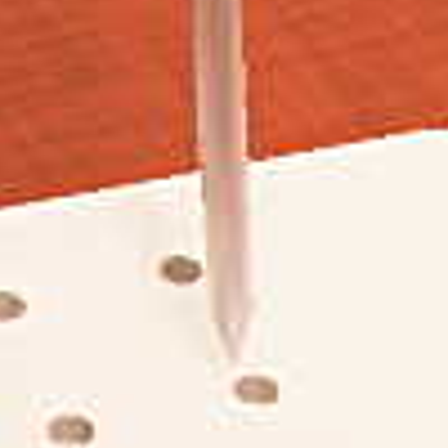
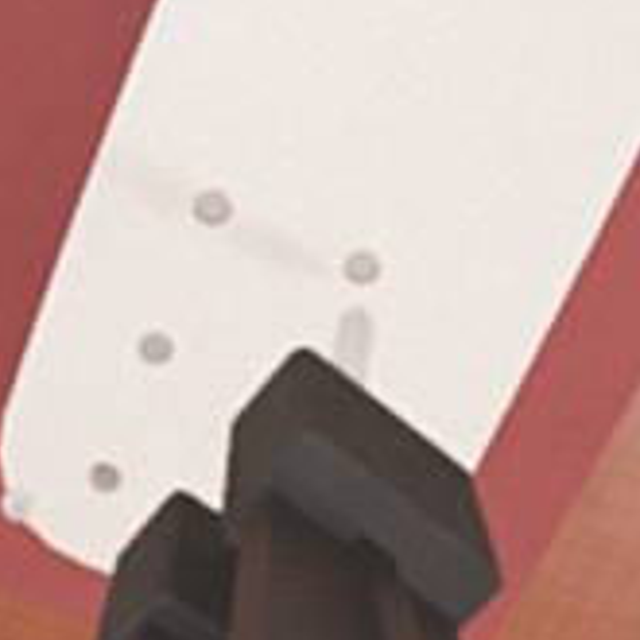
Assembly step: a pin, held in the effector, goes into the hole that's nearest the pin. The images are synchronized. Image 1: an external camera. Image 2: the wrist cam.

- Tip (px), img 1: (234, 362)
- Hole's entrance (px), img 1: (256, 390)
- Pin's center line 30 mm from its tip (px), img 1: (220, 103)
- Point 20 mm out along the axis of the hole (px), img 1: (276, 232)
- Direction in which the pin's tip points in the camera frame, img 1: [0.06, 0.83, 0.56]
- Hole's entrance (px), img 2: (361, 267)
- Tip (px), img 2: (360, 306)
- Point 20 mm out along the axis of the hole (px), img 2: (373, 318)
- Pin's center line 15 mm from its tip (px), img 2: (350, 355)
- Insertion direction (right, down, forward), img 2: [0.01, -0.46, 0.89]
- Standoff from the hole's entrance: 5.2 mm
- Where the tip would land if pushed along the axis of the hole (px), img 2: (357, 293)
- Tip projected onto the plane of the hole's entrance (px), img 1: (229, 402)

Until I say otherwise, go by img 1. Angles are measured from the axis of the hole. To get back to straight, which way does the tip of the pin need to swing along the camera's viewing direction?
Away from the camera

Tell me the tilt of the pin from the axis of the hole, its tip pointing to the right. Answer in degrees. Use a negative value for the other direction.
8

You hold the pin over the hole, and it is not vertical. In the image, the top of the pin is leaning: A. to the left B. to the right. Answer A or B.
A

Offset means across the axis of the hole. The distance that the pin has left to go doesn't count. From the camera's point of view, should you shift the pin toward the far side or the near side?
The far side

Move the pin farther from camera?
Yes

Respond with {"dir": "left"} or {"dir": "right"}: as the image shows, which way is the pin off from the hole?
{"dir": "left"}

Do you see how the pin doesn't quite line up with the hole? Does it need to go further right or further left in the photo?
It needs to go further right.
